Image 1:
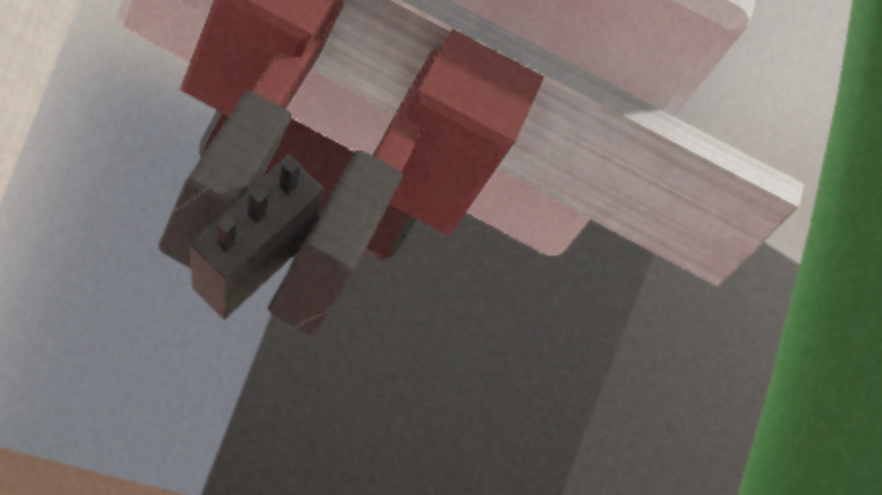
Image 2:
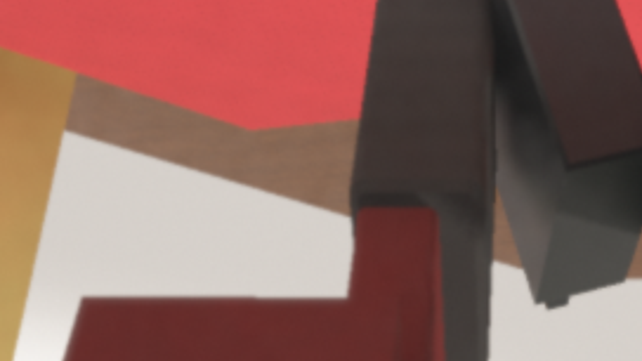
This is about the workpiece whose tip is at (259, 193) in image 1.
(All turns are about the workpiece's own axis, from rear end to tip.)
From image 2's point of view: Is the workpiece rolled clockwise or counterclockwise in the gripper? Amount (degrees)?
17 degrees counterclockwise

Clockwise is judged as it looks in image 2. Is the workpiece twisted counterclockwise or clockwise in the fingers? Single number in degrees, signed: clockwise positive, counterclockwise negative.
-17

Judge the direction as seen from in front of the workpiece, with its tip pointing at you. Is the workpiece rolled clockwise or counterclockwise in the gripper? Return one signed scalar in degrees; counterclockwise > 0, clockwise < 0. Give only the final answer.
-17
